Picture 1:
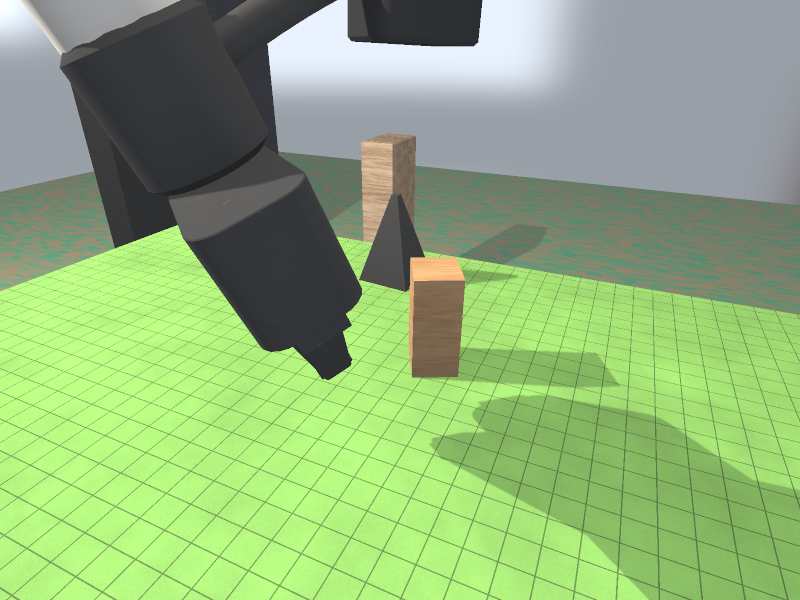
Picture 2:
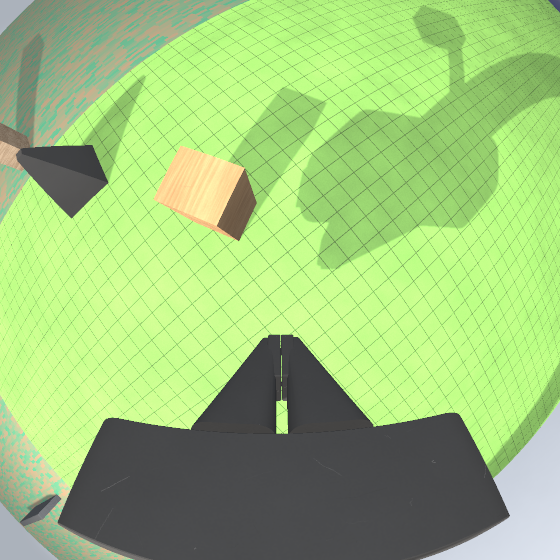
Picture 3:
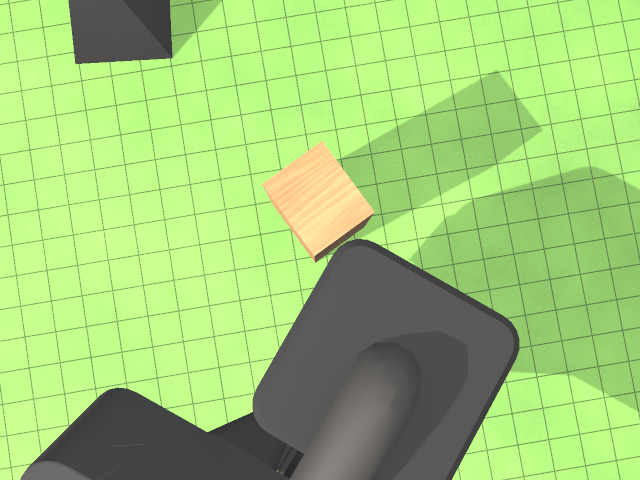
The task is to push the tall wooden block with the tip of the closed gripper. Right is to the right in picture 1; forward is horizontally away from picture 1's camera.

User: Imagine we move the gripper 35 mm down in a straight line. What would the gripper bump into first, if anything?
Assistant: Nothing
